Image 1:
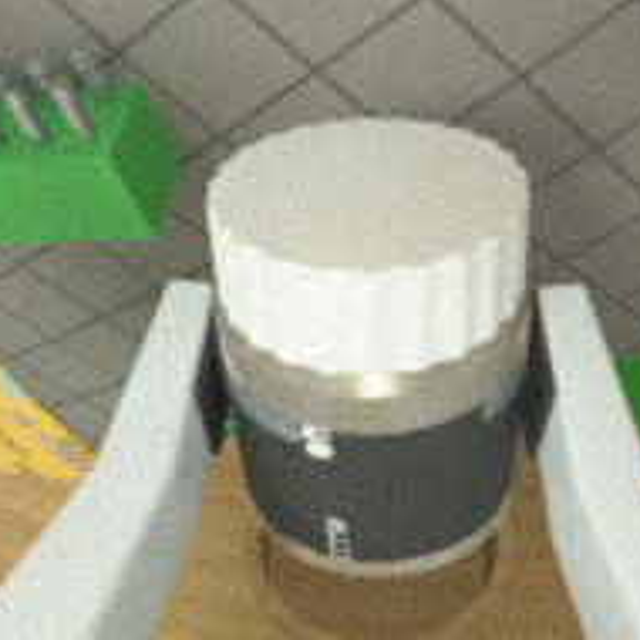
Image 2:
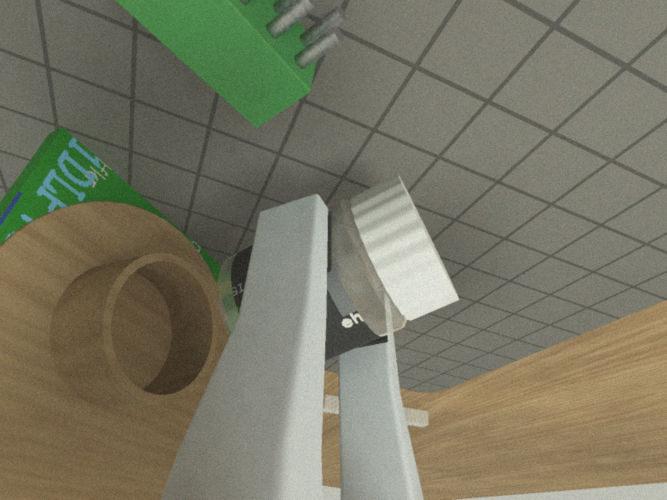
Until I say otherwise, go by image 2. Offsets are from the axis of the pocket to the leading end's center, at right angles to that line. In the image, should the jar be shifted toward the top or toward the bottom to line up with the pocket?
Toward the top

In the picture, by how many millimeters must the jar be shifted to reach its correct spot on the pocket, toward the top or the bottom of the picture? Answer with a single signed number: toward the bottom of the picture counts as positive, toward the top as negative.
-0.8 mm

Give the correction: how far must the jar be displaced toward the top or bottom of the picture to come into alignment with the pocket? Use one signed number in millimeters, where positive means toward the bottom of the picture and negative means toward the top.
-0.8 mm

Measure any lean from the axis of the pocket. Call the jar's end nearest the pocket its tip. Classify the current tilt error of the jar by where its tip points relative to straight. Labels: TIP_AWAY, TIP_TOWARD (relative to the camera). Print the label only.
TIP_TOWARD

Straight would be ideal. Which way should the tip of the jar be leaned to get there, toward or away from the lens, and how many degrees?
Away from the lens, 7°

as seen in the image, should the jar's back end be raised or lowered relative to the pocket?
it should be lowered.

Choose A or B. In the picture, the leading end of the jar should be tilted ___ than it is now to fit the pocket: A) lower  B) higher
B
